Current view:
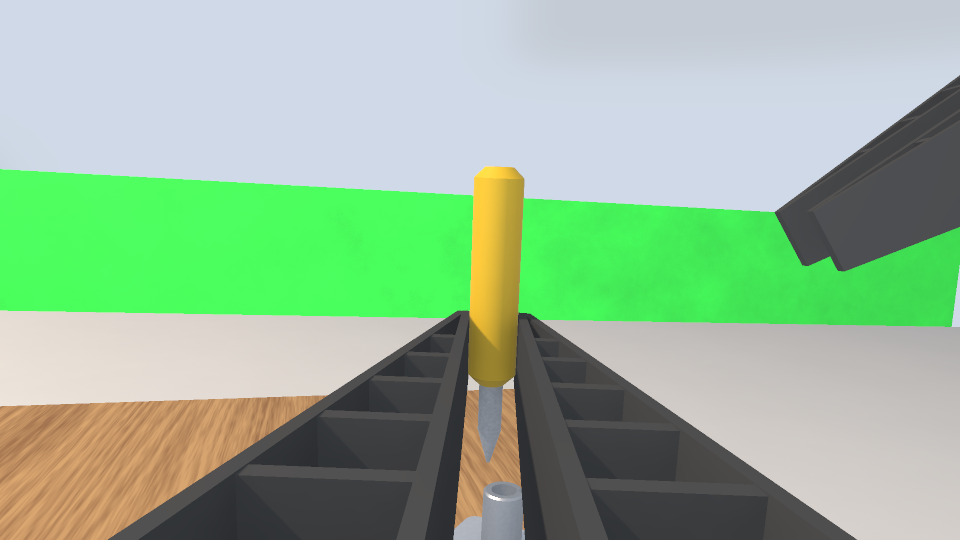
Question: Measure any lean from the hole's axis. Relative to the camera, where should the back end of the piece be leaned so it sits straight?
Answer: Away from the camera
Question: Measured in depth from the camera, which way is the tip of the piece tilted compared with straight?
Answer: Away from the camera
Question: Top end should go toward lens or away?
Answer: away
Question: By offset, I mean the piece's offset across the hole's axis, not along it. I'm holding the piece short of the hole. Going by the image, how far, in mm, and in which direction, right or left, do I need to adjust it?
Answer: 3.6 mm, right
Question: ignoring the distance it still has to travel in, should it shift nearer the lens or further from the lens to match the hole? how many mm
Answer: further from the lens, 2.9 mm
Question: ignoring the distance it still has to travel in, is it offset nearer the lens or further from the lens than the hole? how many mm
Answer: nearer the lens, 2.9 mm
